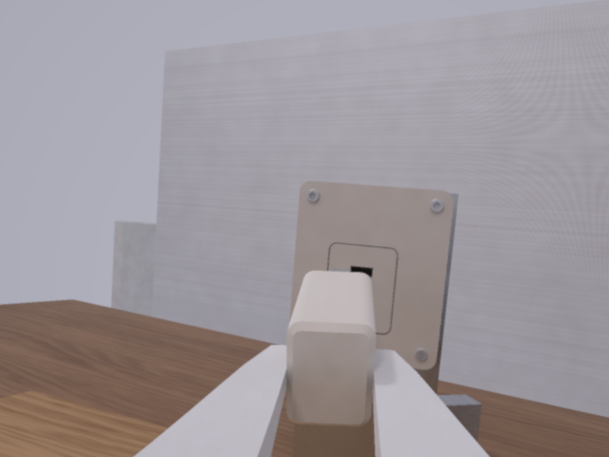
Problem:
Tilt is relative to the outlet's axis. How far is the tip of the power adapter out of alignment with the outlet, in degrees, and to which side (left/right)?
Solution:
10 degrees, left
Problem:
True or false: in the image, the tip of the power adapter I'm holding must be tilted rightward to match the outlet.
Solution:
True
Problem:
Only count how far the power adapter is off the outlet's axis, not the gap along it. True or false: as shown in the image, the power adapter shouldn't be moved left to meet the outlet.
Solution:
True
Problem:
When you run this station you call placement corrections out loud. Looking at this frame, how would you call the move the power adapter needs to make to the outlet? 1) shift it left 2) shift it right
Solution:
2
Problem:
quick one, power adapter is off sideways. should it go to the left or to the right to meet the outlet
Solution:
to the right
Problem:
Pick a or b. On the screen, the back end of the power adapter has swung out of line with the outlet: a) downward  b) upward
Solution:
a
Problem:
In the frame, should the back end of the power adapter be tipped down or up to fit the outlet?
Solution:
up
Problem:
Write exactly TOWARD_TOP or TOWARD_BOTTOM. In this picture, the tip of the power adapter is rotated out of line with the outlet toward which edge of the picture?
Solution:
TOWARD_TOP
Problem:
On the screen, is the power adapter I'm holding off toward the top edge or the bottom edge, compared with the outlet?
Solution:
top
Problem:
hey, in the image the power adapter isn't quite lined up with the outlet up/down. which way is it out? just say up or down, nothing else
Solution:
up
